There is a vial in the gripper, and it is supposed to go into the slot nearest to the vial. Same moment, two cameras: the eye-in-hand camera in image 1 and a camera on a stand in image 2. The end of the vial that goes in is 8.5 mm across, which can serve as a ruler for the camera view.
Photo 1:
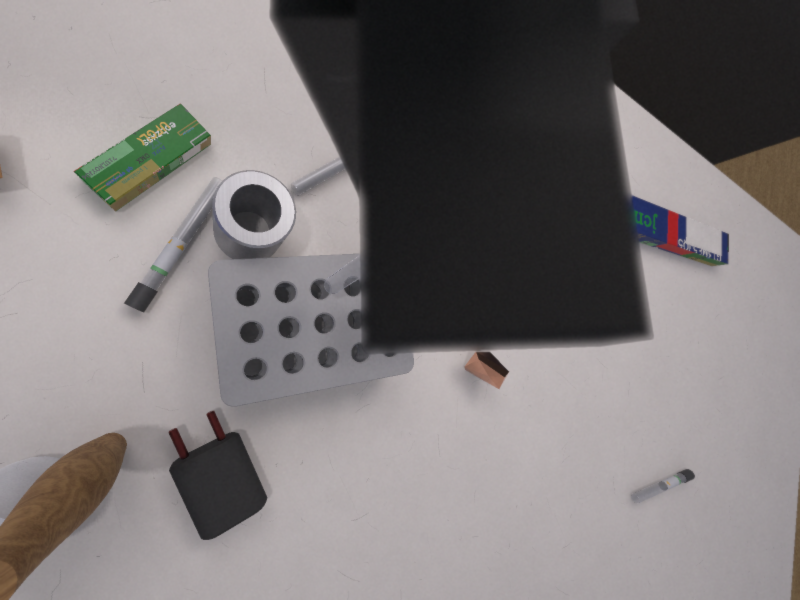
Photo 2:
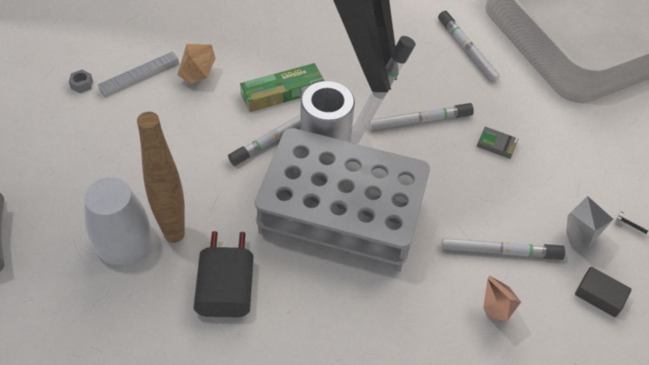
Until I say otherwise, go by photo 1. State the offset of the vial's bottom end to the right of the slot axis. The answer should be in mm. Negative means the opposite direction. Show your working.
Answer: Tip at (330, 286), slot at (320, 289)
Gap along the axis ≈ 27.4 mm
Pushed straight in, it lands at (317, 291)
Its miss has a component of 3.1 px to the left
Scale that way ≈ 1.81 px/mm
Offset = 3.1 / 1.81 = 1.7 mm
Final answer: -1.7
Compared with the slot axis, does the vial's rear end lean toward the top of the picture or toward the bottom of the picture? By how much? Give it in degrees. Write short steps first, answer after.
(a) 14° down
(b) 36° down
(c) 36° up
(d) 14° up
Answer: Tip at (330, 286)
20 mm back along its center line: (352, 271)
If it were straight, that would be at (342, 281)
The difference has a component of 11.1 px toward the top of the picture
At about 2.25 px/mm, that's 11.1 / 2.25 = 4.9 mm
Its rear end leans asin(4.9 / 20) = 14° that way, so its tip points toward the bottom of the picture
Final answer: d
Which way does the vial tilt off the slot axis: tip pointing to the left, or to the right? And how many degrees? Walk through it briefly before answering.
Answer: Tip at (330, 286)
20 mm back along its center line: (352, 271)
If it were straight, that would be at (342, 281)
The difference has a component of 10.5 px to the right
At about 2.18 px/mm, that's 10.5 / 2.18 = 4.8 mm
Its rear end leans asin(4.8 / 20) = 14° that way, so its tip points to the left
Final answer: 14° left
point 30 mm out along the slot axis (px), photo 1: (335, 283)
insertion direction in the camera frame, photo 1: [-0.42, 0.07, 0.90]
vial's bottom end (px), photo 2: (353, 139)
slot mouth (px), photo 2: (353, 164)
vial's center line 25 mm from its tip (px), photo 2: (368, 113)
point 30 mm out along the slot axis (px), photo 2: (356, 137)
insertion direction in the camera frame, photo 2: [-0.04, 0.58, 0.81]
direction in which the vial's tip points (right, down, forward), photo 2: [-0.35, 0.65, 0.68]
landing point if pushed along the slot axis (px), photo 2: (350, 165)
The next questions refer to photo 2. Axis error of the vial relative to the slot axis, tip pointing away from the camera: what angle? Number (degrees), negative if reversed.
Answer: -10
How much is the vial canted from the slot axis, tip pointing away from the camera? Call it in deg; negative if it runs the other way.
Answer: -10
